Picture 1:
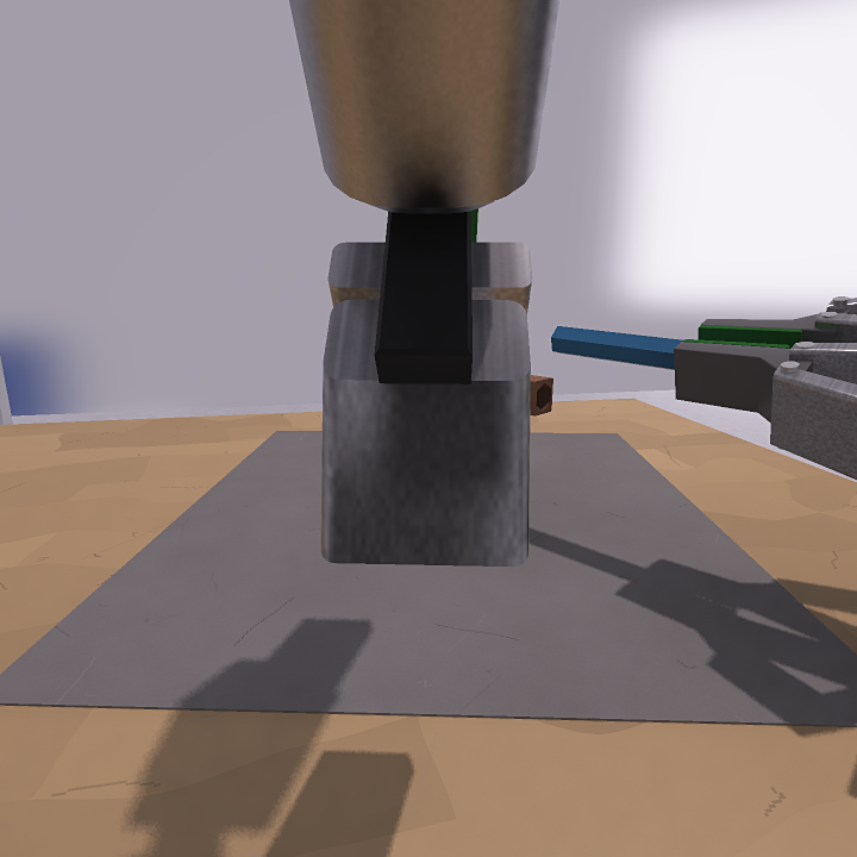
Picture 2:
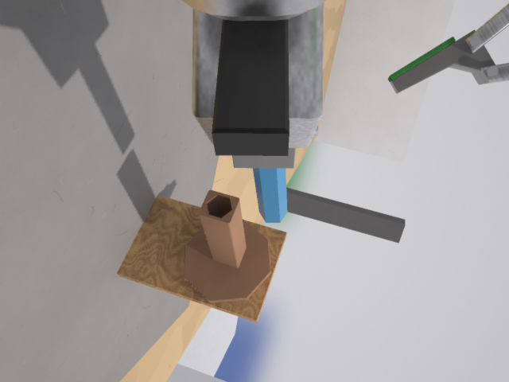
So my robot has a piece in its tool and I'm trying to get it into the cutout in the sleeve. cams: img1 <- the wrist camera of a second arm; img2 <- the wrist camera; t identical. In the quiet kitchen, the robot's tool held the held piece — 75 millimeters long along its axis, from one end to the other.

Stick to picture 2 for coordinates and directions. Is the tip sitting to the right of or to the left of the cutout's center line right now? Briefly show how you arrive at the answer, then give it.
Tip at [273, 211], cutout at [219, 206]
Gap along the axis ≈ 6.8 mm
Pushed straight in, it lands at [273, 218]
Its miss has a component of 52.2 px to the right
Scale that way ≈ 2.16 px/mm
Offset = 52.2 / 2.16 = 24.2 mm
Answer: right

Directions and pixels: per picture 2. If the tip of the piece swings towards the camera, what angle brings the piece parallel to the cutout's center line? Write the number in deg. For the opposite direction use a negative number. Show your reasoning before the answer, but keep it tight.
Tip at [273, 211]
30 mm back along its center line: [269, 174]
If it were straight, that would be at [272, 175]
The difference has a component of 1.1 px further from the camera
At about 2.18 px/mm, that's 1.1 / 2.18 = 0.5 mm
Its tail end leans asin(0.5 / 30) = 1° that way, so its tip points nearer to the camera
Answer: -1

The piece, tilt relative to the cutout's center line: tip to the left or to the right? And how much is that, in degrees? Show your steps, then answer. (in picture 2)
Tip at [273, 211]
30 mm back along its center line: [269, 174]
If it were straight, that would be at [272, 175]
The difference has a component of 2.8 px to the left
At about 2.57 px/mm, that's 2.8 / 2.57 = 1.1 mm
Its tail end leans asin(1.1 / 30) = 2° that way, so its tip points to the right
Answer: 2 degrees right

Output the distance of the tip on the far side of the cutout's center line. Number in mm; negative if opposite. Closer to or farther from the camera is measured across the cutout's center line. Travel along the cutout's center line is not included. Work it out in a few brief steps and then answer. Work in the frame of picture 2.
Picture 2: tip at [273, 211], cutout at [219, 206]
Picture 1: tip at [558, 339], cutout at [543, 396]
Let g be the gap along the axis, d the offset away from picture 2's camera, and s the offset to the right in picture 2
s ≈ 24.1 mm
In picture 2 it looks -7.8 mm out along the axis: 0.49 g + 0.86 d - 0.1 s = -7.8
In picture 1 it looks 1.8 mm out along the axis: 0.84 g - 0.42 d - 0.34 s = 1.8
Solving: g = 6.8 mm, d = -10.2 mm
Answer: -10.2

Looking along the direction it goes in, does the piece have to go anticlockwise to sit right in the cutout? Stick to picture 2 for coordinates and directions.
No

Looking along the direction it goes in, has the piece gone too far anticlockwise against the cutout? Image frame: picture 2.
Yes
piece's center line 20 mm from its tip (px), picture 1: [601, 345]
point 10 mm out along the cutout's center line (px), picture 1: [563, 400]
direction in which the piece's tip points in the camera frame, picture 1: [-0.71, -0.22, 0.67]
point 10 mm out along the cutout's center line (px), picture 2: [216, 195]
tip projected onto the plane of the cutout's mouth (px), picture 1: [545, 338]
